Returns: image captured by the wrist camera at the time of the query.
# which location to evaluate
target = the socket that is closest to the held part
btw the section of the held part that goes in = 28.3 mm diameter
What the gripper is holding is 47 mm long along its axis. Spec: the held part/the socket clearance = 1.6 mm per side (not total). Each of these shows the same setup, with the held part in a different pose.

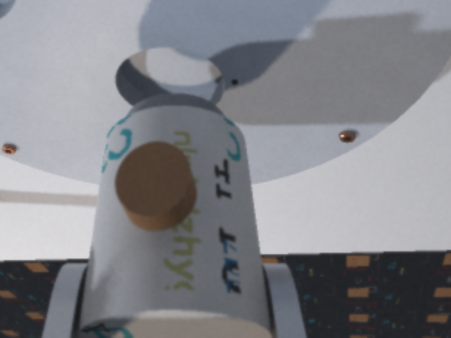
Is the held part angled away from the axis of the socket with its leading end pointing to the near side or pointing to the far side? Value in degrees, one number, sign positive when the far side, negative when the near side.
0.3
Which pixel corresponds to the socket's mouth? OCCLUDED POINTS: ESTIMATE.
(169, 85)

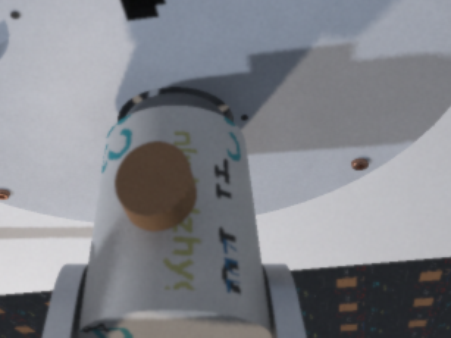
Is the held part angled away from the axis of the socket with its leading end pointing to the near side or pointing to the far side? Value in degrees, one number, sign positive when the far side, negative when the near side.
0.0
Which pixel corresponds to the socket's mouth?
(175, 123)

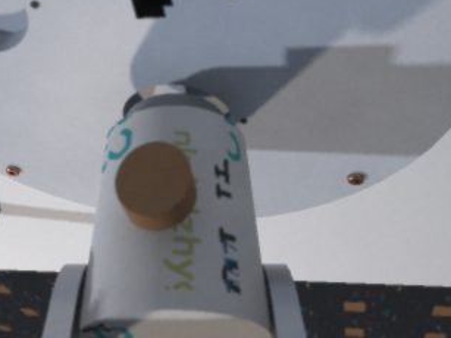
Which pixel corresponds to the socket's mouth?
(177, 120)

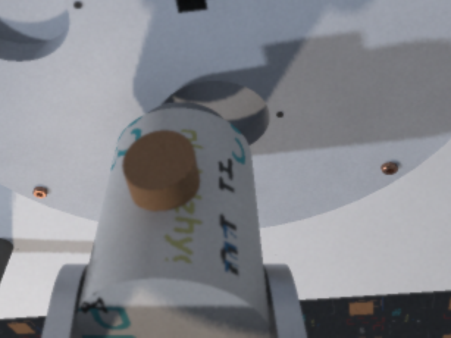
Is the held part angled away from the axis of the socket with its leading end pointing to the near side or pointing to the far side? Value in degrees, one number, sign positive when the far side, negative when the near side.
5.7
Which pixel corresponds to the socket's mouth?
(213, 119)

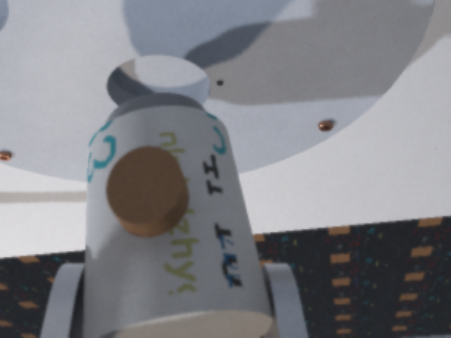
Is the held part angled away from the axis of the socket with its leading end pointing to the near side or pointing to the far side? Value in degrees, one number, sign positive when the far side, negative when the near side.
0.7
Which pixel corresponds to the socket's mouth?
(158, 89)

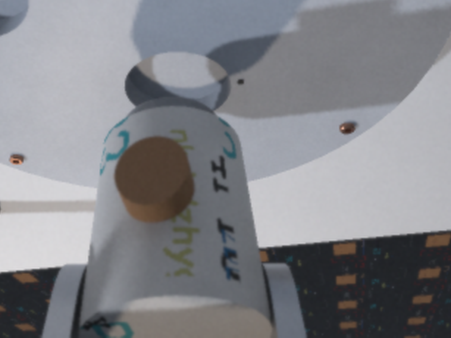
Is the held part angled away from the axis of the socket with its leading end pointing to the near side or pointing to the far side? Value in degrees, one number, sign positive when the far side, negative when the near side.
4.9
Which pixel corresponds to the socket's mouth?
(177, 88)

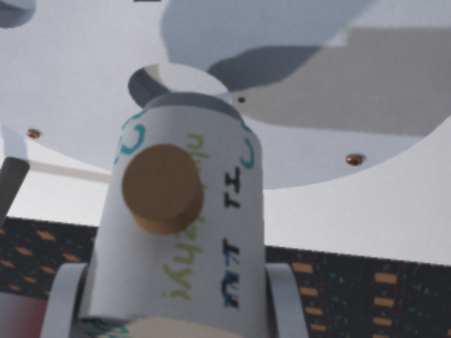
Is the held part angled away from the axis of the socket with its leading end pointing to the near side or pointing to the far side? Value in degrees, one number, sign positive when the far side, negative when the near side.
1.3
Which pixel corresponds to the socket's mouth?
(179, 96)

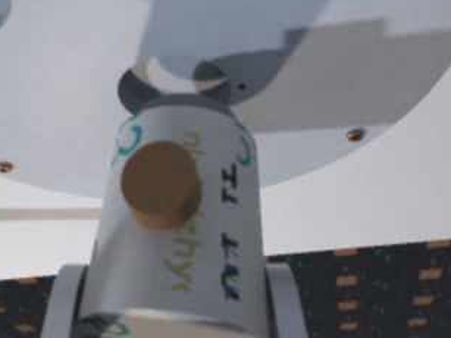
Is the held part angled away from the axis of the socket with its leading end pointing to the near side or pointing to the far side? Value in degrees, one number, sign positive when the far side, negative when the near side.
-0.4
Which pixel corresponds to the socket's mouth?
(174, 93)
